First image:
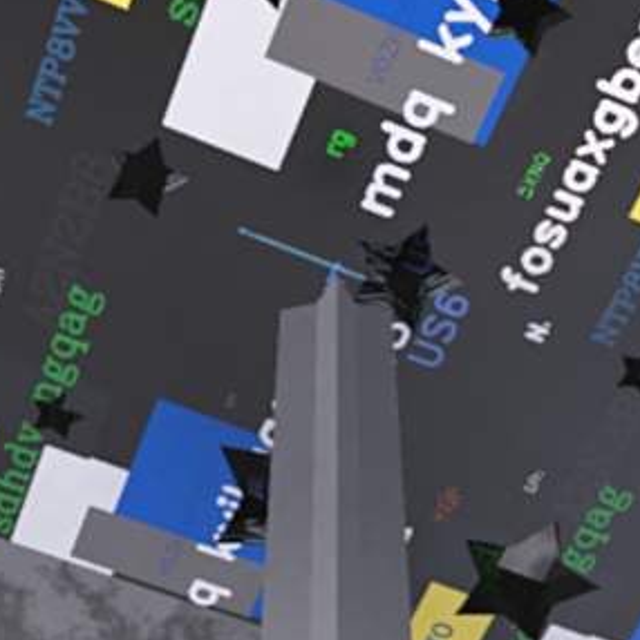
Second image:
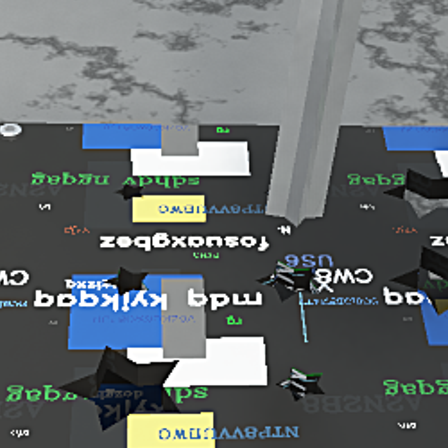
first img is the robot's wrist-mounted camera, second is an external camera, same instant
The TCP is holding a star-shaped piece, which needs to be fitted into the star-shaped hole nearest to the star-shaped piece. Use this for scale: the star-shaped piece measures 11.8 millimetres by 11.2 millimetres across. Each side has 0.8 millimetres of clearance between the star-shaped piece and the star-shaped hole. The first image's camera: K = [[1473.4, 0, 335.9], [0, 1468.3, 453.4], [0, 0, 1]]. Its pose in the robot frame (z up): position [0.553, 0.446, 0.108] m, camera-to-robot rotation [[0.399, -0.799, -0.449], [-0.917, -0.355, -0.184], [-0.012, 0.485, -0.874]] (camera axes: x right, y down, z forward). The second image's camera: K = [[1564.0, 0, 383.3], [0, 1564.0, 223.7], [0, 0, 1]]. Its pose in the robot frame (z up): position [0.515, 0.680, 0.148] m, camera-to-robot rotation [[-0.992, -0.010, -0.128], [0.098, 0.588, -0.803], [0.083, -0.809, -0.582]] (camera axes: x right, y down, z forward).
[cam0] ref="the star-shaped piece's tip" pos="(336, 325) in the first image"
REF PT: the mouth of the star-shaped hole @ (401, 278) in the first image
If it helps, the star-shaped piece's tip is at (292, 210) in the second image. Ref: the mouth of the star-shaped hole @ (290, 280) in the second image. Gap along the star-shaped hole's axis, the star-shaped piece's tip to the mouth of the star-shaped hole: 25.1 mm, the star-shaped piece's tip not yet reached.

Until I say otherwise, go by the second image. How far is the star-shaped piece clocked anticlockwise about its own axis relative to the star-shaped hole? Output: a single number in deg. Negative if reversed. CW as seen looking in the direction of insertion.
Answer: 22
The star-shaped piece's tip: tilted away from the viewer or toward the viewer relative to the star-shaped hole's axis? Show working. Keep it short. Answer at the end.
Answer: Tip at (292, 210)
30 mm back along its center line: (315, 79)
If it were straight, that would be at (300, 83)
The difference has a component of 5.3 px away from the viewer
At about 2.66 px/mm, that's 5.3 / 2.66 = 2.0 mm
Its back end leans asin(2.0 / 30) = 4° that way, so its tip points toward the viewer
Answer: Toward
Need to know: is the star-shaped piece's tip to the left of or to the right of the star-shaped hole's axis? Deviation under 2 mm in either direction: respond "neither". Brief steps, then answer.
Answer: Tip at (292, 210), star-shaped hole at (290, 280)
Gap along the axis ≈ 25.1 mm
Pushed straight in, it lands at (286, 306)
Its miss has a component of 2.4 px to the left
Scale that way ≈ 4.67 px/mm
Offset = 2.4 / 4.67 = 0.5 mm
Answer: neither
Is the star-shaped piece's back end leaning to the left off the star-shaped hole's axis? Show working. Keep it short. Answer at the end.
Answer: Tip at (292, 210)
30 mm back along its center line: (315, 79)
If it were straight, that would be at (300, 83)
The difference has a component of 15.3 px to the right
At about 5.2 px/mm, that's 15.3 / 5.2 = 2.9 mm
Its back end leans asin(2.9 / 30) = 6° that way, so its tip points to the left
Answer: No
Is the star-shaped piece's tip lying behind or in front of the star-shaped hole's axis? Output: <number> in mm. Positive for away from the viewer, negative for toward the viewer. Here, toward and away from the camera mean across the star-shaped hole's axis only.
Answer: -9.1
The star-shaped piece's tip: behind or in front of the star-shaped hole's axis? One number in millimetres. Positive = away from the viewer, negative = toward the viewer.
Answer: -9.1
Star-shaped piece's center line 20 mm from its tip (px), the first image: (336, 432)
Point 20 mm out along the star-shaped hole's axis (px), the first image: (406, 346)
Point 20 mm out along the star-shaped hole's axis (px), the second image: (295, 205)
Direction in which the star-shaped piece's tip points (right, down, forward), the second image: [-0.18, 0.84, 0.52]
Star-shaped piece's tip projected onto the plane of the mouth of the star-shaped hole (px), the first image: (338, 241)
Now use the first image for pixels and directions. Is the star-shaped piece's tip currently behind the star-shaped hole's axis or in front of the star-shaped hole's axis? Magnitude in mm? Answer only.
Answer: 5.0 mm in front
